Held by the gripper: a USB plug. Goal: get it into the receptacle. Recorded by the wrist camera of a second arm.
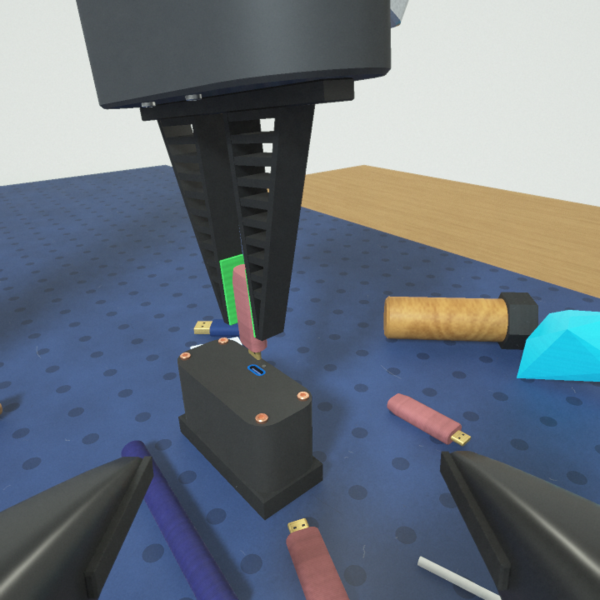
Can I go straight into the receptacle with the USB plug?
No. Tilt the USB plug's rear end 10.2° further from the camera, pivoting on its leading end. Then slide it straight in.
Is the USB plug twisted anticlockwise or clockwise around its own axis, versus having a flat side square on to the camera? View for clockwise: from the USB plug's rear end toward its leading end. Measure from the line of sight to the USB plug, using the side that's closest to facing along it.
anticlockwise
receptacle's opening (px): x=256, y=370
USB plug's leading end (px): x=255, y=355
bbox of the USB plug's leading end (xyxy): [248, 350, 261, 360]
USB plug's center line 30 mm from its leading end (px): x=249, y=302
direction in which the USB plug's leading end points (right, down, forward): [0.03, 0.81, 0.58]
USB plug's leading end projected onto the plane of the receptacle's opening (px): x=256, y=369
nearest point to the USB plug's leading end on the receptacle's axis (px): x=255, y=355
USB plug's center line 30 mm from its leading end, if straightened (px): x=250, y=296
